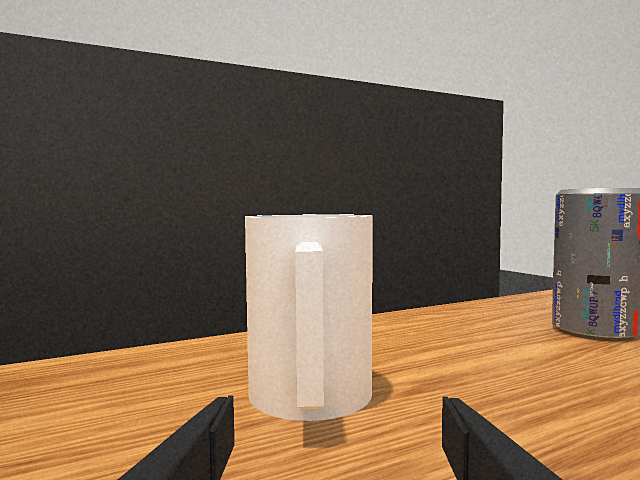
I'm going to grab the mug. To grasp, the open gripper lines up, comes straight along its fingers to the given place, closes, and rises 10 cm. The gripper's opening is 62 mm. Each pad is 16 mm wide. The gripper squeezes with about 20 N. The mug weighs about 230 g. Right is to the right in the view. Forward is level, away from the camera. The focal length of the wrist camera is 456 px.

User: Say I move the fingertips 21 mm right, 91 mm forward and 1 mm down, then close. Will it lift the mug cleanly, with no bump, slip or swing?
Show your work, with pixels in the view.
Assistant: Open fingertips: (310, 335) and (435, 335)
Their height above the table: 45 mm
Way in: a finger hits the mug at (300, 338).
Answer: No.

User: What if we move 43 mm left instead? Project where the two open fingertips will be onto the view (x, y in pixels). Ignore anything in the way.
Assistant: (90, 421) and (295, 422)

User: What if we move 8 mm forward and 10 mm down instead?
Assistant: (239, 436) and (434, 438)

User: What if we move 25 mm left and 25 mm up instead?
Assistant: (146, 337) and (355, 337)

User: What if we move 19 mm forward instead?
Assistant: (244, 393) and (426, 394)

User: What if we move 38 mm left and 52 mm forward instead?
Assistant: (166, 362) and (315, 362)

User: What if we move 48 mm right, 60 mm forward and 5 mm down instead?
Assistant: (372, 364) and (517, 365)

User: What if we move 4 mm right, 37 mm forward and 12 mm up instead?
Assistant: (262, 344) and (427, 345)

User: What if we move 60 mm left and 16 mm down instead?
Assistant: (37, 471) and (240, 473)
